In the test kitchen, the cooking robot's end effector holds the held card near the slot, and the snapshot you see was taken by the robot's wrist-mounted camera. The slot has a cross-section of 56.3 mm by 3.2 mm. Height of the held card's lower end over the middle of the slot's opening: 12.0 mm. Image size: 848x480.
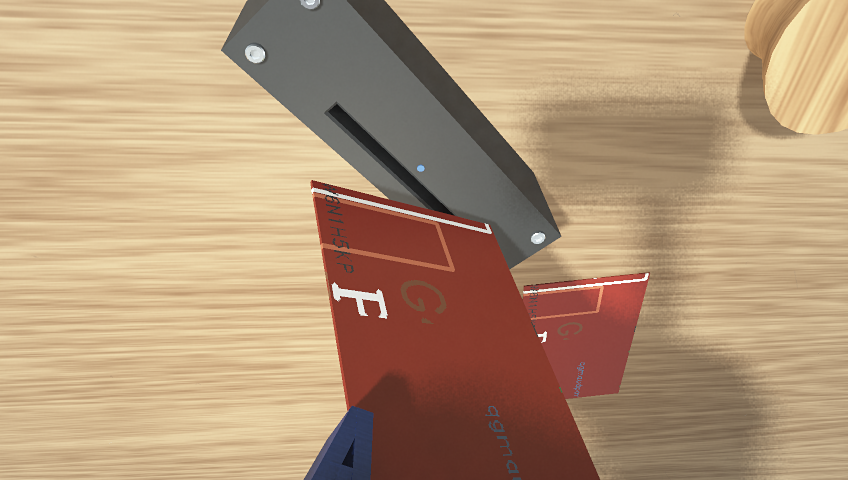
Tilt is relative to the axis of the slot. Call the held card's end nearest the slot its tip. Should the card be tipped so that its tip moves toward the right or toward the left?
Its tip should move toward the right.

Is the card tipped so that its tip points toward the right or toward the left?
Its tip points toward the left.

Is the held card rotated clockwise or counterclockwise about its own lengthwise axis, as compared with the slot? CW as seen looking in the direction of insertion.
Counterclockwise

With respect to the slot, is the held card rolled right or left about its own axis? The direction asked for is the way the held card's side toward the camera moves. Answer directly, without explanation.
Left

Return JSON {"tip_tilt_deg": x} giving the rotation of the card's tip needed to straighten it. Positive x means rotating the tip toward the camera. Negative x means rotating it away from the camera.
{"tip_tilt_deg": -11}
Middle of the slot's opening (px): (406, 178)
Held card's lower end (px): (408, 205)
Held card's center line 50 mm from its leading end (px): (462, 377)
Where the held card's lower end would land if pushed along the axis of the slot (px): (405, 179)
